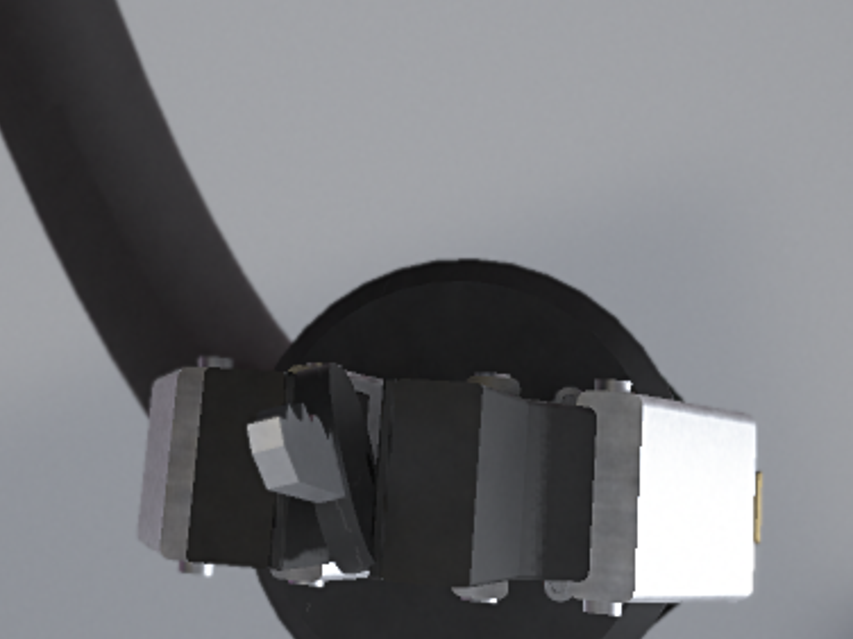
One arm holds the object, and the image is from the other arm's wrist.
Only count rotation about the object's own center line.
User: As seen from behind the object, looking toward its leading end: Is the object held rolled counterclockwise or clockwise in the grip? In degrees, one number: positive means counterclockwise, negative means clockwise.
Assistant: -18
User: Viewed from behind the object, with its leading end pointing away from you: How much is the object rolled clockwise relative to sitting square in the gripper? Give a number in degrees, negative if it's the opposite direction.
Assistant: 18
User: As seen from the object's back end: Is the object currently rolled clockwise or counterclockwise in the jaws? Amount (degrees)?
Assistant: Clockwise, 18°
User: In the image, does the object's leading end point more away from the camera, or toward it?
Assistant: Toward
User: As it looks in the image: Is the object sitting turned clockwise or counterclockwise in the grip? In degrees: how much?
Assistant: Counterclockwise, 18°
